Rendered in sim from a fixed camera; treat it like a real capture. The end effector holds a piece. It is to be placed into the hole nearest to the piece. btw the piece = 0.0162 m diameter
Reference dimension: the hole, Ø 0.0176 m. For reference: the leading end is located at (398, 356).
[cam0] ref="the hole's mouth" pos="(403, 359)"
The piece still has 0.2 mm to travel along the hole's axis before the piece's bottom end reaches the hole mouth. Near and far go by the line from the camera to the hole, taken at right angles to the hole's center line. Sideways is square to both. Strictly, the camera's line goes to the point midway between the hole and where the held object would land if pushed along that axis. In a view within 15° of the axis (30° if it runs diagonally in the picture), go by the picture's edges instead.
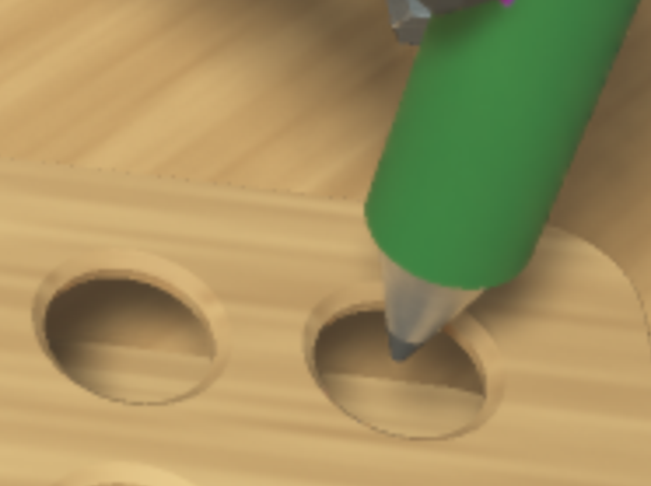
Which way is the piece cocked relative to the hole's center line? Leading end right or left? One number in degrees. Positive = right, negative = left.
0
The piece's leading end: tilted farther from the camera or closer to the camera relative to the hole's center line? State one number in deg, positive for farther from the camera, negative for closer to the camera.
1
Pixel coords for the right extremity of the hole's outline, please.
(488, 393)
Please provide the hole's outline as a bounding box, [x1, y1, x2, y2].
[317, 292, 490, 428]
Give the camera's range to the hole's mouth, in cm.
29.3 cm
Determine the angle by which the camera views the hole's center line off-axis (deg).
42
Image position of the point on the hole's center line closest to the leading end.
(404, 358)
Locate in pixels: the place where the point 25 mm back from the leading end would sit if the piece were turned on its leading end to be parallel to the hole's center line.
(463, 193)
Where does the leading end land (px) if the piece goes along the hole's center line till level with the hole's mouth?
(397, 357)
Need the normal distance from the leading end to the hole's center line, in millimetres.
0.6
